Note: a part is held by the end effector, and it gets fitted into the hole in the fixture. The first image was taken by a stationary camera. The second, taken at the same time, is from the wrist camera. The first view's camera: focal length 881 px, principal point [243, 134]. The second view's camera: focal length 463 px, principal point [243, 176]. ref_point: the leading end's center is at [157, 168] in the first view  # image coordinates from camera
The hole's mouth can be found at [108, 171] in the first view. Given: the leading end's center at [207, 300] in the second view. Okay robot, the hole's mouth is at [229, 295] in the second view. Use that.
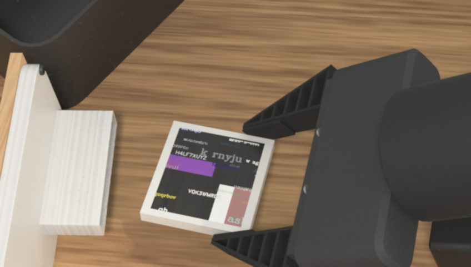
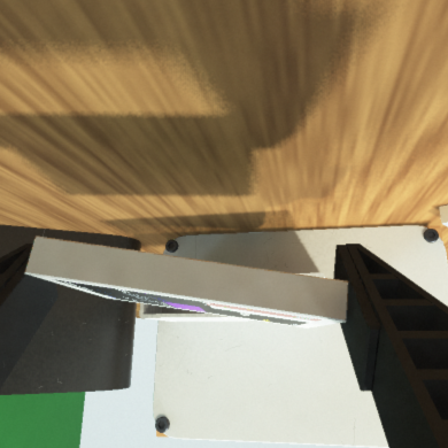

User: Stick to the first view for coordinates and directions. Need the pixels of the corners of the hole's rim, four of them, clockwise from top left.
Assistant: [113, 113], [116, 124], [103, 232], [99, 223]
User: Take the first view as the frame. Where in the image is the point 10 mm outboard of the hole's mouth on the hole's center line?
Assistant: [125, 171]
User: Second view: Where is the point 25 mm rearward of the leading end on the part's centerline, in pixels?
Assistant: [201, 293]
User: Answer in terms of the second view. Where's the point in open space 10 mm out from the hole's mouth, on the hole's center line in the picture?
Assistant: [223, 293]
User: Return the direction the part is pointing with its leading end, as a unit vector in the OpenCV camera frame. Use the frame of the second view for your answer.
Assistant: [0.00, 0.33, 0.94]
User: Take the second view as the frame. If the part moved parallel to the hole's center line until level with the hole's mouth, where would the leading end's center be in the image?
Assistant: [228, 306]
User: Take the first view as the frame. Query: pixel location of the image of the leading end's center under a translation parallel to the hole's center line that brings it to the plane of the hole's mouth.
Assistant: [107, 168]
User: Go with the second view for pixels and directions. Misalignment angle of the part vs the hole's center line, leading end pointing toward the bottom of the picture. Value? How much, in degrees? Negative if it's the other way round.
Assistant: -0.3
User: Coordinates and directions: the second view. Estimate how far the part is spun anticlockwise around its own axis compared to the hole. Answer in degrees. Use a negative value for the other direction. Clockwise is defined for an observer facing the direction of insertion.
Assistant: -8.2
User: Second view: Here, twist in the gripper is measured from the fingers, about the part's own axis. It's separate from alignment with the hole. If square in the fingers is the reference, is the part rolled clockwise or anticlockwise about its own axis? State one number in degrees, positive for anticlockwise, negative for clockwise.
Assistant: -8.2
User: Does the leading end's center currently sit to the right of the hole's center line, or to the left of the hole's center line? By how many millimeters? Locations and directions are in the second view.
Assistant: 0 mm
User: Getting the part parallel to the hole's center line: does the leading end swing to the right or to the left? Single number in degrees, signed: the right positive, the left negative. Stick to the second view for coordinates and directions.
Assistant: 11.7
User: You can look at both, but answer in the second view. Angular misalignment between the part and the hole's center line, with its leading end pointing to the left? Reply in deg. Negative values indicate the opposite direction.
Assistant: 11.7
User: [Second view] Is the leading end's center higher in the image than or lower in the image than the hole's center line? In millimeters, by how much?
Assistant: 4 mm lower
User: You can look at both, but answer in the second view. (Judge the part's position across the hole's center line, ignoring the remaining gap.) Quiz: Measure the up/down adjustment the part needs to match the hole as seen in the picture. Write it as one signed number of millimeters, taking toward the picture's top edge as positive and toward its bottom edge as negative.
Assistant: +4 mm
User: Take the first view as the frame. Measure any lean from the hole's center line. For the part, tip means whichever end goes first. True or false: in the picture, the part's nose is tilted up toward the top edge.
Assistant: True
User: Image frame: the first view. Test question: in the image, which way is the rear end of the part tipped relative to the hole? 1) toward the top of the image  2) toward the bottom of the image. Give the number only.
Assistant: 2
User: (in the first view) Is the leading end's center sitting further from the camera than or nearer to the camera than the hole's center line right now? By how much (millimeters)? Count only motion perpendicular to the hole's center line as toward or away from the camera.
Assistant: 4 mm nearer
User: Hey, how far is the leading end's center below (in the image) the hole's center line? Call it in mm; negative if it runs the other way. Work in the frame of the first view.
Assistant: -2
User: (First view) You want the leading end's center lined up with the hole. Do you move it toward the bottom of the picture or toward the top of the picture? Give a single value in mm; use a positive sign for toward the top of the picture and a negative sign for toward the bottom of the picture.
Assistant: -2
